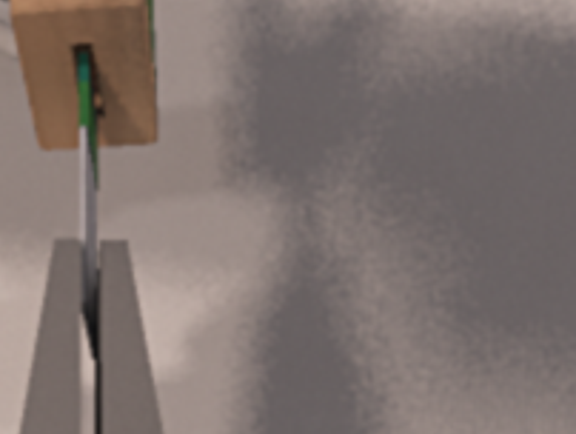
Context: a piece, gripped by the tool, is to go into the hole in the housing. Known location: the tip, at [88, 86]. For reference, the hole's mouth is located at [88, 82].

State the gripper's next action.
It's lined up and straight, so guide it straight in.
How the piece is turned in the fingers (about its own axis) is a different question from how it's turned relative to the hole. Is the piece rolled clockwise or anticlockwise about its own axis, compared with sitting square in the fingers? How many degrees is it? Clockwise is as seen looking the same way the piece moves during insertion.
Anticlockwise, 8 degrees
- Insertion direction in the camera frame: [0.02, -0.81, 0.59]
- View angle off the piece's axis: 51 degrees
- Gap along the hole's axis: 0.2 mm
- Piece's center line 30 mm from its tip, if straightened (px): [88, 325]
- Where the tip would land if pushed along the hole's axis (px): [88, 85]
